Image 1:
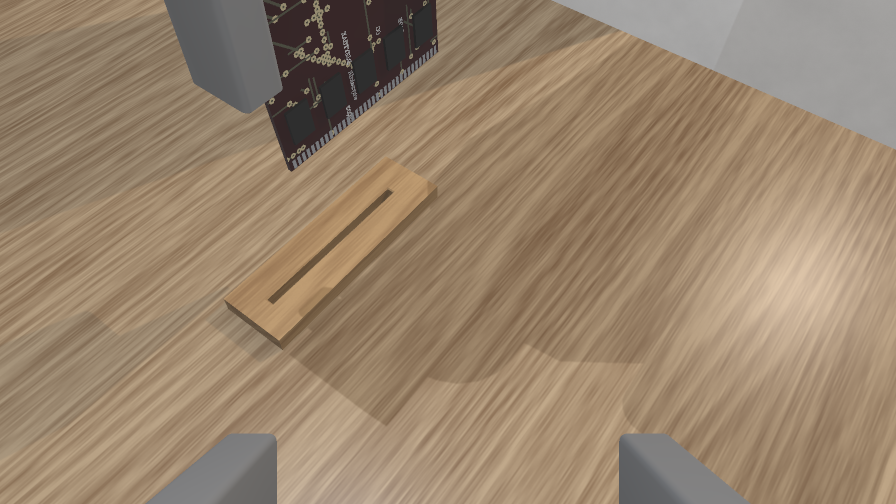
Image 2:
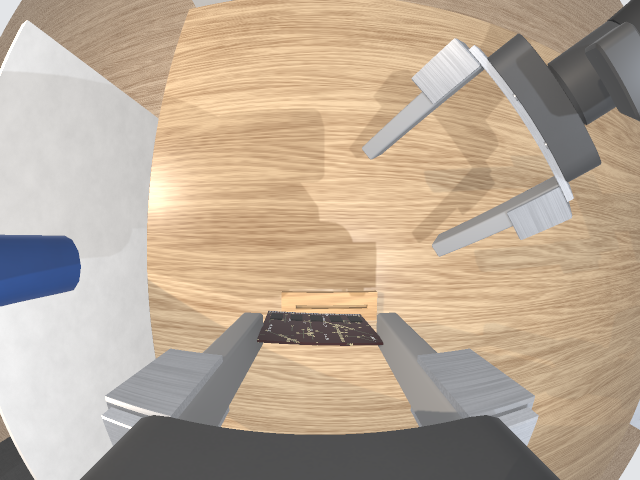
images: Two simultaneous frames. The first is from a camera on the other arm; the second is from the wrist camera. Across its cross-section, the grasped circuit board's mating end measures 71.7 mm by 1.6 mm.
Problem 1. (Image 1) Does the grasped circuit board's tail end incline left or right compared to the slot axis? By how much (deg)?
Left, 3°

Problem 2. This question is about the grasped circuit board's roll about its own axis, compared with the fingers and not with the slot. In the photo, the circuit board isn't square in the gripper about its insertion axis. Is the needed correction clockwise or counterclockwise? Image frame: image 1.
Counterclockwise

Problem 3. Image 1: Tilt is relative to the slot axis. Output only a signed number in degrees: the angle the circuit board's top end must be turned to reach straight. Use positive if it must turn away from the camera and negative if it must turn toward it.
3

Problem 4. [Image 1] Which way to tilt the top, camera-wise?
Away from the camera.

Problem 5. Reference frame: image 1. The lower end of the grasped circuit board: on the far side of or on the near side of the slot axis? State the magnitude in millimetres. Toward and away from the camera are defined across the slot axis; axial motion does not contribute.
Far side, 2.1 mm

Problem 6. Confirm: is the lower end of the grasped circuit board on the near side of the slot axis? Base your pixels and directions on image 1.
No

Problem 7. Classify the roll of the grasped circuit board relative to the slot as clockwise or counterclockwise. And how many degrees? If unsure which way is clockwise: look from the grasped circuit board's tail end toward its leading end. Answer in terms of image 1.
Clockwise, 3°

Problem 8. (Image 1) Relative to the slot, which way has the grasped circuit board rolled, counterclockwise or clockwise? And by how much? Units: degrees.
Clockwise, 3°
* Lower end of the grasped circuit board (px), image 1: [368, 107]
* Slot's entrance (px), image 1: [334, 242]
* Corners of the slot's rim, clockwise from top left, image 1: [266, 299], [387, 188], [393, 191], [272, 303]
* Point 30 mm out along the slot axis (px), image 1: [324, 194]
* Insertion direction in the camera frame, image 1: [-0.02, 0.59, 0.80]
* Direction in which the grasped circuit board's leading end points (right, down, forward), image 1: [0.03, 0.54, 0.84]
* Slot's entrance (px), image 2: [331, 307]
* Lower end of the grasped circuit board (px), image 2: [314, 314]
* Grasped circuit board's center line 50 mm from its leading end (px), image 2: [320, 335]
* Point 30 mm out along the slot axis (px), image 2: [333, 315]
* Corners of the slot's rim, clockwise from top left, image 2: [295, 305], [367, 305], [367, 308], [295, 308]
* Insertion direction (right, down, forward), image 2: [0.00, 0.00, 1.00]
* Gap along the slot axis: 68.2 mm
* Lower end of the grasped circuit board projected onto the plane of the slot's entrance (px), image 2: [316, 296]
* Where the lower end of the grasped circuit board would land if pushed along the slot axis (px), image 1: [380, 231]
